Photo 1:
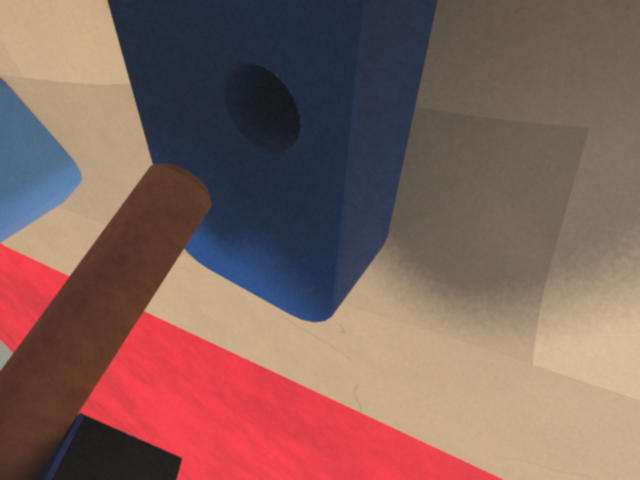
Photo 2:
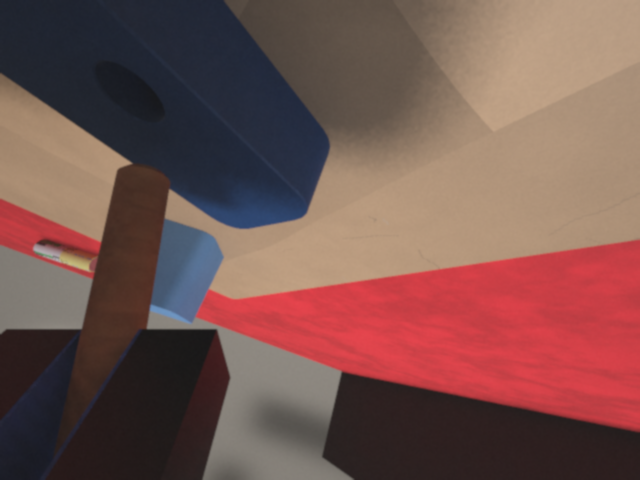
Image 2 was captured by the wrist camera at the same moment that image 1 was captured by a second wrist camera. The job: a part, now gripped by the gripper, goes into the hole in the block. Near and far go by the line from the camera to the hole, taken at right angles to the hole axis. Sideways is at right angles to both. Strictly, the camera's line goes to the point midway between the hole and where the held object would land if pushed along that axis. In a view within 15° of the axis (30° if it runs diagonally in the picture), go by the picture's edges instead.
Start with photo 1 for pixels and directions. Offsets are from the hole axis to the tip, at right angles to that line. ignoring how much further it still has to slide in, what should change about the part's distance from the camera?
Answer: make it closer

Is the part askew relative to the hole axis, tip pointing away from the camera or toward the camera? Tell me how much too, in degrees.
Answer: 9° toward

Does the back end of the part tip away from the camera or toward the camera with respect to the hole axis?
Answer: Away

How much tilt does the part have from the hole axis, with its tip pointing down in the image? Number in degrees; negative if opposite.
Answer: -17
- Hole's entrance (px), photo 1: (259, 112)
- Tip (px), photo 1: (185, 180)
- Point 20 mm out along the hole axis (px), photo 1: (142, 195)
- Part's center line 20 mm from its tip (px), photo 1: (101, 303)
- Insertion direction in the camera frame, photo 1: [0.53, -0.60, 0.60]
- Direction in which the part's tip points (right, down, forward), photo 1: [0.43, -0.83, 0.37]
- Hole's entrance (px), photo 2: (130, 95)
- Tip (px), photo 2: (145, 172)
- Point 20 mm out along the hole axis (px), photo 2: (56, 177)
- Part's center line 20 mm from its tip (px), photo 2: (128, 264)
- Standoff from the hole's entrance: 7.3 mm
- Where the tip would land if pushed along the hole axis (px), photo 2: (163, 148)
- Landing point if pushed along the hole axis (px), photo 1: (219, 155)

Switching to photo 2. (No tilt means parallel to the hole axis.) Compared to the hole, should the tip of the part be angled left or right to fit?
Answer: Right.

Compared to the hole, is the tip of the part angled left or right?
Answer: Left.
